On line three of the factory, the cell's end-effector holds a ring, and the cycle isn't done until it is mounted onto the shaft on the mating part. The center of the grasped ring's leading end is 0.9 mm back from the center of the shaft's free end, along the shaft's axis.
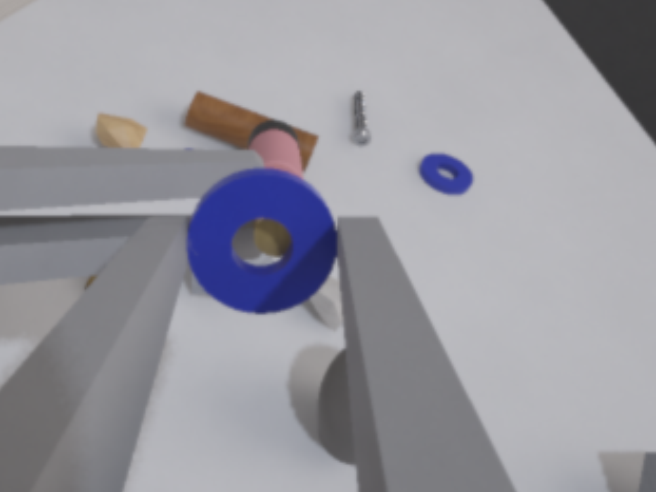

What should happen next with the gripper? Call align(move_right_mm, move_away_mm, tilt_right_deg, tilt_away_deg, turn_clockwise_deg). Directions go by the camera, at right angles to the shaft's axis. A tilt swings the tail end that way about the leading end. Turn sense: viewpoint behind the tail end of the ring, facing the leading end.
align(2.9, 0.1, -3, 0, 0)
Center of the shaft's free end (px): [276, 236]
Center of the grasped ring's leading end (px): [261, 237]
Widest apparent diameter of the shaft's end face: 46 px
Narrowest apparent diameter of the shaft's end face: 42 px
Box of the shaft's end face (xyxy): [254, 214, 299, 257]
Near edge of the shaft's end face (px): [276, 214]
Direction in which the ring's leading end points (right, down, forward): [0.03, -0.36, 0.93]
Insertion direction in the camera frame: [0.09, -0.36, 0.93]
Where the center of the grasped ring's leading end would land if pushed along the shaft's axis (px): [261, 235]
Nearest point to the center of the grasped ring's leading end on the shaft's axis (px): [276, 238]
